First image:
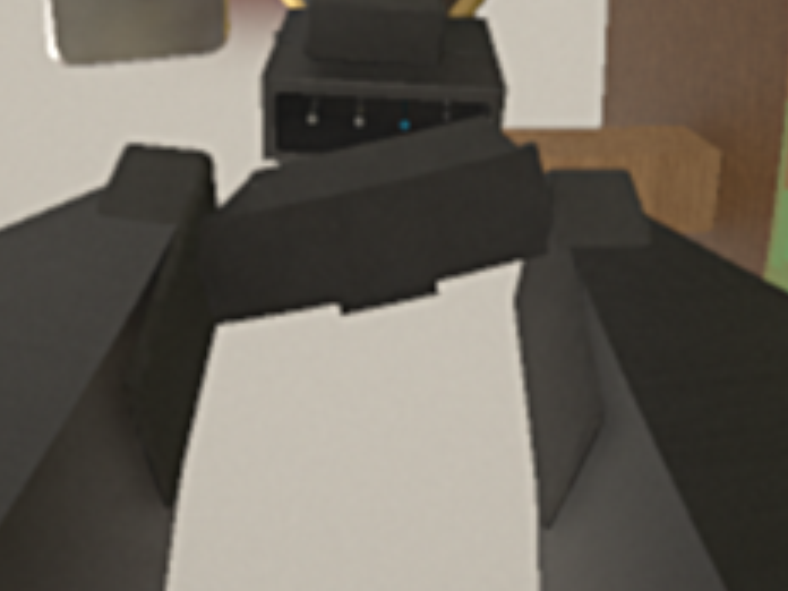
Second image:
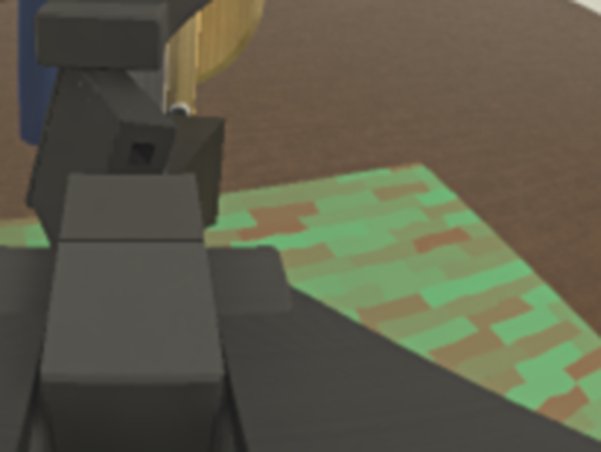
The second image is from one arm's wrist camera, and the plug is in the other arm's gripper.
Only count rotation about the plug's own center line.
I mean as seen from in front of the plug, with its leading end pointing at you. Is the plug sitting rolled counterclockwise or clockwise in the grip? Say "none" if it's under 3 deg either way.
Clockwise

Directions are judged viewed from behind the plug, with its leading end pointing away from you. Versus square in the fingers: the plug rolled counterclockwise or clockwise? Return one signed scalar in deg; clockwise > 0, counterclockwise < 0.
-17
